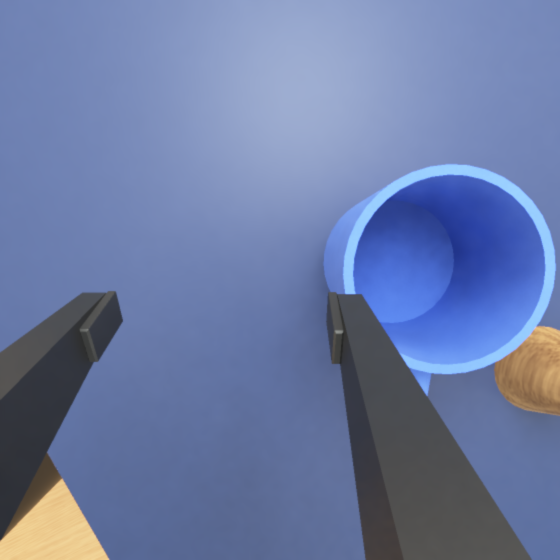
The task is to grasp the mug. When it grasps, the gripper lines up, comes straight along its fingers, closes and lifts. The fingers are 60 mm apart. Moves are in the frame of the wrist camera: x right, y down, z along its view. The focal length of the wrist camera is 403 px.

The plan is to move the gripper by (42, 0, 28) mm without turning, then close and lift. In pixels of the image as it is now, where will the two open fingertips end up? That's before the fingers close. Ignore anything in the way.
(268, 301) and (436, 302)

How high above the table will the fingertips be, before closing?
85 mm

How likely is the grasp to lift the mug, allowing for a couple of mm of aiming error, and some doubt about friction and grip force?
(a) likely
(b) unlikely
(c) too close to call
c

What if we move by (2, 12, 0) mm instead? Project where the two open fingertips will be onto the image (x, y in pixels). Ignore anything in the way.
(128, 348) and (335, 349)

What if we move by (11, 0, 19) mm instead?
(175, 302) and (353, 303)

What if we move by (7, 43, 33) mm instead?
(174, 416) and (336, 418)
